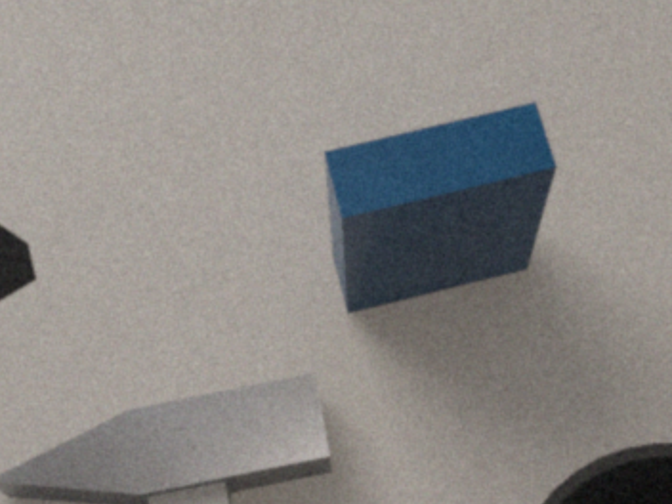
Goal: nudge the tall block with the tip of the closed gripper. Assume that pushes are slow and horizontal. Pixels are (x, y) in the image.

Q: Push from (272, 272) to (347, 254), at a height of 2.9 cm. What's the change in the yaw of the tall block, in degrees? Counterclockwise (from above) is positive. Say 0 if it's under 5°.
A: 0
